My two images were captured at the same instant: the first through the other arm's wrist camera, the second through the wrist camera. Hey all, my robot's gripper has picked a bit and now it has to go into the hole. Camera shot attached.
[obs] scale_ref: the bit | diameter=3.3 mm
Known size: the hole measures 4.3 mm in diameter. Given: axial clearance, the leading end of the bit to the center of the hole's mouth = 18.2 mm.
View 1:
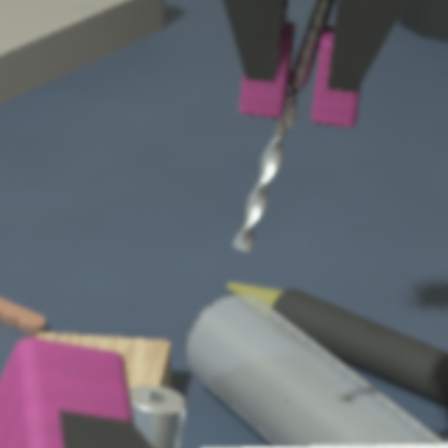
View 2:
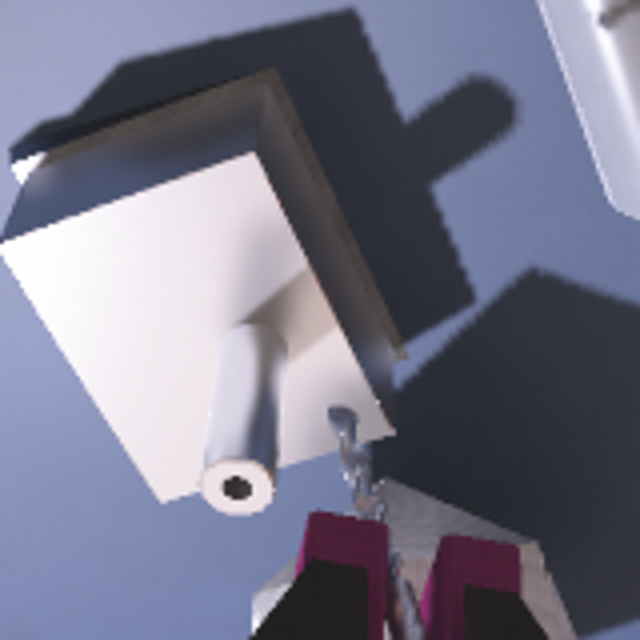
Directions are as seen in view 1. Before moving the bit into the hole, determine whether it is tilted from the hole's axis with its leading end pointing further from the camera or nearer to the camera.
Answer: Nearer
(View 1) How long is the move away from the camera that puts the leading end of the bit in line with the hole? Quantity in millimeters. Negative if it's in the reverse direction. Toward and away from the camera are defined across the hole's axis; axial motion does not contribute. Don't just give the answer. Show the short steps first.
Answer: View 1: leading end at (241, 248), hole at (155, 397)
View 2: leading end at (341, 411), hole at (237, 488)
Let g be the gap along the axis, d the offset away from view 1's camera, and s the offset to the right in view 1
s ≈ 10.7 mm
In view 1 it looks 28.5 mm out along the axis: 0.92 g + 0.4 d - 0.01 s = 28.5
In view 2 it looks -9.7 mm out along the axis: 0.68 g - 0.73 d - 0.01 s = -9.7
Solving: g = 18.1 mm, d = 30.0 mm
So: -30.0
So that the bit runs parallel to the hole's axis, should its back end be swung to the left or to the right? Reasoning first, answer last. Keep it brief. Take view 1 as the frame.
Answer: Leading end at (241, 248)
30 mm back along its center line: (294, 90)
If it were straight, that would be at (266, 88)
The difference has a component of 28.8 px to the right
At about 5.76 px/mm, that's 28.8 / 5.76 = 5.0 mm
Its back end leans asin(5.0 / 30) = 10° that way, so its leading end points to the left
So: Left
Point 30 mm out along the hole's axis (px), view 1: (180, 230)
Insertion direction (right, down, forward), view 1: [-0.11, 0.95, 0.28]
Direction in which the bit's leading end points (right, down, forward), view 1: [-0.29, 0.94, 0.16]
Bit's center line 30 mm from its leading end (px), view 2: (393, 584)
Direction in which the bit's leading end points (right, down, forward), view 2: [-0.29, -0.53, 0.79]
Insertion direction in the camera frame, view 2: [-0.10, -0.64, 0.77]
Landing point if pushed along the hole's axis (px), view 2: (346, 315)
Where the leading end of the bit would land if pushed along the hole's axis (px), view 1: (226, 342)
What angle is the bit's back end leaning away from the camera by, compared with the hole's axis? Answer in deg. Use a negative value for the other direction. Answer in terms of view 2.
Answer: -8
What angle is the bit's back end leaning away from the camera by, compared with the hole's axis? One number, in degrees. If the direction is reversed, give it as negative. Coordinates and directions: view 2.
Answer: -8
